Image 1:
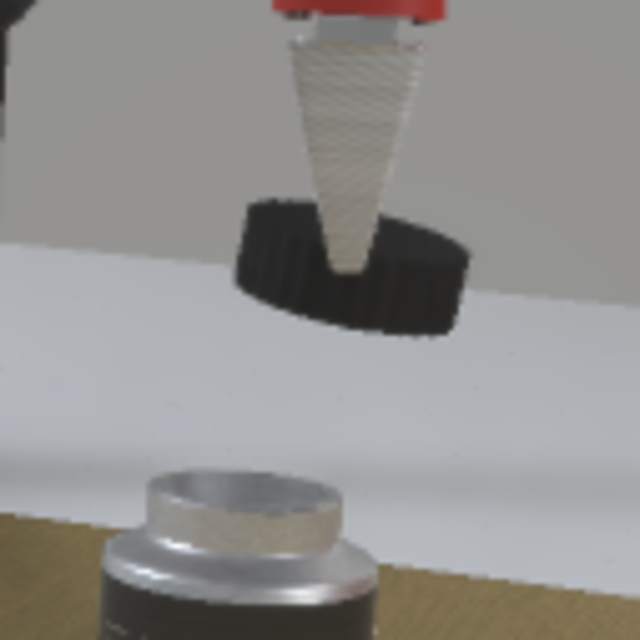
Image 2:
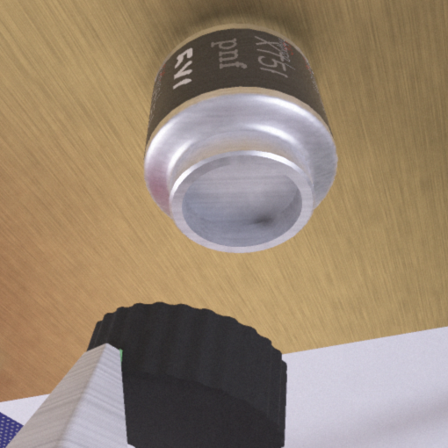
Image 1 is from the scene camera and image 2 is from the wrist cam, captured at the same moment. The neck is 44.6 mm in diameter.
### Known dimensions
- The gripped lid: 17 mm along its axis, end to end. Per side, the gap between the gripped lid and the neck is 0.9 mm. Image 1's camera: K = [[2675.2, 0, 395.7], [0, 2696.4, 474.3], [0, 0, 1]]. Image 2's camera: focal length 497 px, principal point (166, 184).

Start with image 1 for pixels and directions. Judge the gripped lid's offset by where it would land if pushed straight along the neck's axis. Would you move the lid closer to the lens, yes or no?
No
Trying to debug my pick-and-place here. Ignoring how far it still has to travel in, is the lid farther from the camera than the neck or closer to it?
Closer
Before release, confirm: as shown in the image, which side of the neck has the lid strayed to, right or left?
Right
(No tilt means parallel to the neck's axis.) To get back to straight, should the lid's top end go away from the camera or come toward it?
Away
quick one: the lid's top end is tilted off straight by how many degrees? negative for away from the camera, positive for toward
+5.1°
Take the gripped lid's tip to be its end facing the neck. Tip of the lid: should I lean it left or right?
Right.
